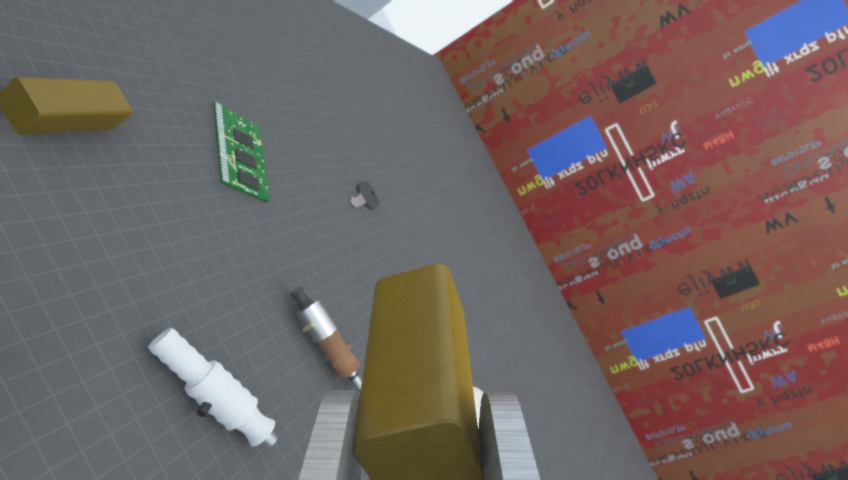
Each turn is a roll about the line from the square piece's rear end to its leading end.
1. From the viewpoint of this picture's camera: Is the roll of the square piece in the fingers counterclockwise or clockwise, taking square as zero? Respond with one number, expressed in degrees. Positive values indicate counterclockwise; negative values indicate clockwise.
18
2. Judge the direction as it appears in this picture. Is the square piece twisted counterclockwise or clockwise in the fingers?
Counterclockwise
